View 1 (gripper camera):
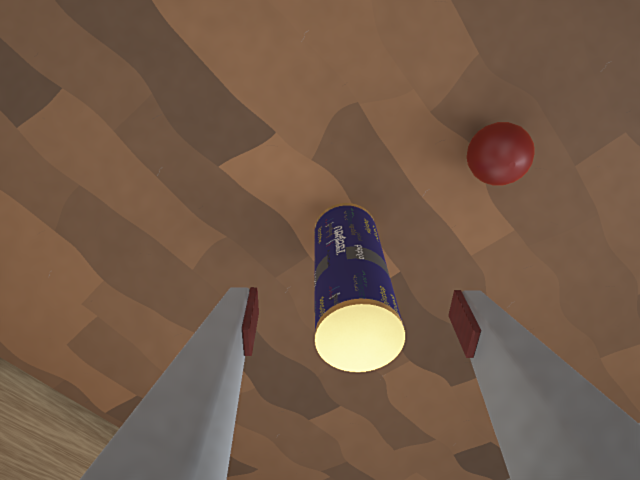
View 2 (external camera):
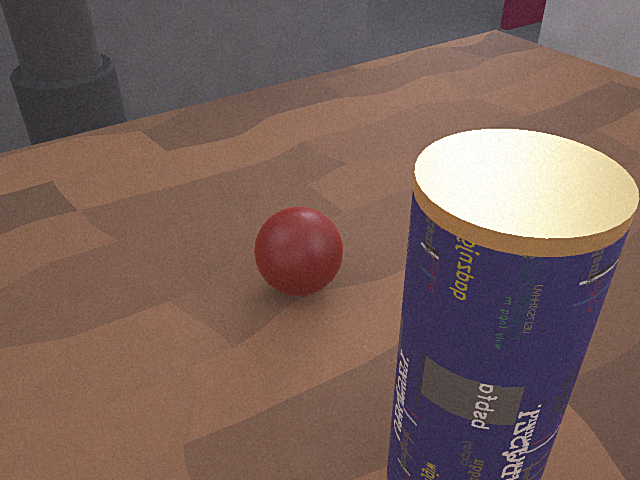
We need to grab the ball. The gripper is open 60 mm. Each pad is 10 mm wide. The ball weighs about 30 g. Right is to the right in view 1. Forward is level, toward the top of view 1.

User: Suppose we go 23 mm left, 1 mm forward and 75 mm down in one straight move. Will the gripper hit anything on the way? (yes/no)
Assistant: no
